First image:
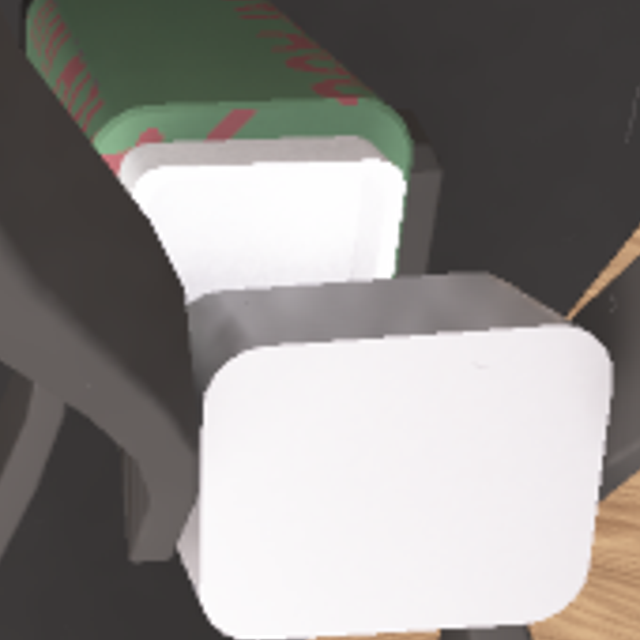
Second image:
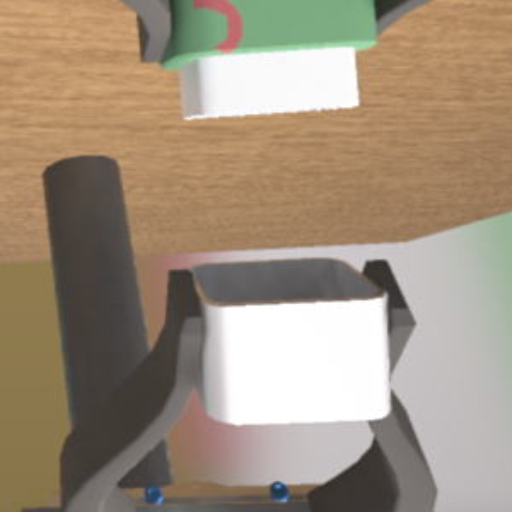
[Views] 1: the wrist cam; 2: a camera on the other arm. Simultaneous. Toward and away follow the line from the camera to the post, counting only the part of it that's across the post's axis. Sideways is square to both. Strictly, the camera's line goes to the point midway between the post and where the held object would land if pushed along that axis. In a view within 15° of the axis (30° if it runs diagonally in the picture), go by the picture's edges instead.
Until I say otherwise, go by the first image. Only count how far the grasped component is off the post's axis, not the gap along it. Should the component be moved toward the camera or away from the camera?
toward the camera

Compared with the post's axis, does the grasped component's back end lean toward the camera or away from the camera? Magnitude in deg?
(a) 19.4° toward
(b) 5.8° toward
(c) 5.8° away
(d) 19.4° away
b

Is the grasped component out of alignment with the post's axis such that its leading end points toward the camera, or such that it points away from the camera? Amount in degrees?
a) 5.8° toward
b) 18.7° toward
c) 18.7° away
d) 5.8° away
d

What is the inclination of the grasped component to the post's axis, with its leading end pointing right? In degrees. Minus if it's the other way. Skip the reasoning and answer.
-3.4

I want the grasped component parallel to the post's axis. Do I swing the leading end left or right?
Right

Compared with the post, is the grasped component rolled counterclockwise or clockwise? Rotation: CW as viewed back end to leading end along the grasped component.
Counterclockwise

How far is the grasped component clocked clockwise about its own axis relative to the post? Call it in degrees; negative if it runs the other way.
-2.5
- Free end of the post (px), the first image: (260, 267)
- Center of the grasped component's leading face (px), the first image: (337, 417)
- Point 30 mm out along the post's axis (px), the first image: (331, 382)
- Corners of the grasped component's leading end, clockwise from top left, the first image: (164, 294), (525, 267), (499, 533), (164, 555)
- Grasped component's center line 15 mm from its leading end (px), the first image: (385, 473)
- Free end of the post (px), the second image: (264, 112)
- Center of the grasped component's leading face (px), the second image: (277, 279)
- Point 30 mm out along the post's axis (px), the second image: (278, 284)
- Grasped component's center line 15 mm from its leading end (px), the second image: (281, 364)
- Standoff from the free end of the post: 28.3 mm
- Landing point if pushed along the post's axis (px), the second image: (264, 112)
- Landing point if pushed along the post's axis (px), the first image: (269, 305)
